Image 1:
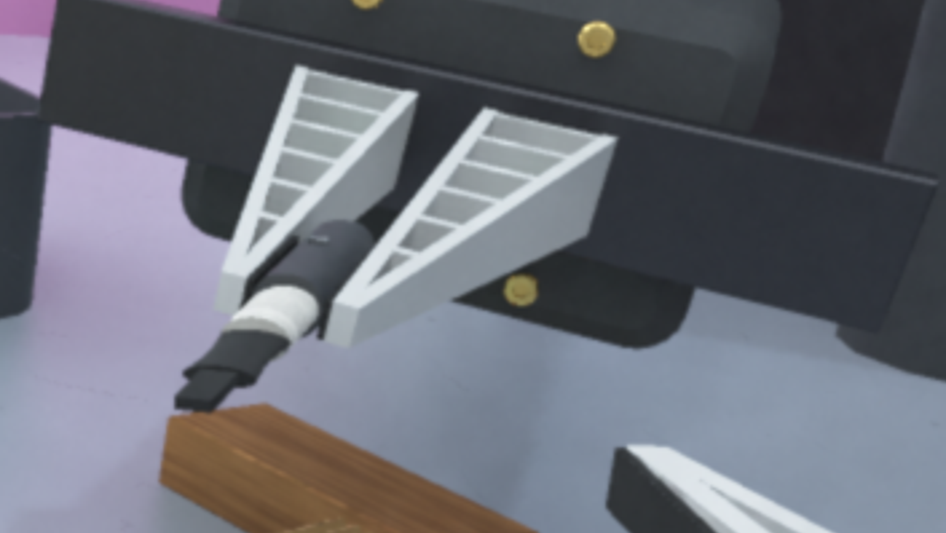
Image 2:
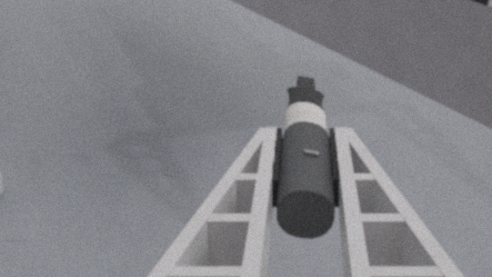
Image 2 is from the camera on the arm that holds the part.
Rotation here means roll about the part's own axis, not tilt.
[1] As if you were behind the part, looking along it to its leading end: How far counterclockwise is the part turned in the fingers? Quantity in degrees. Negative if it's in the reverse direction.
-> -11.4
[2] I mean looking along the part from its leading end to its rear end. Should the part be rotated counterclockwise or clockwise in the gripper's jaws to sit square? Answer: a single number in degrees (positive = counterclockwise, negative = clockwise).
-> -11.4
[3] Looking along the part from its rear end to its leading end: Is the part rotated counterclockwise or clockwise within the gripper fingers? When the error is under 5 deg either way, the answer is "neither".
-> Clockwise
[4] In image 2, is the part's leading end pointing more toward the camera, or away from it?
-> Away
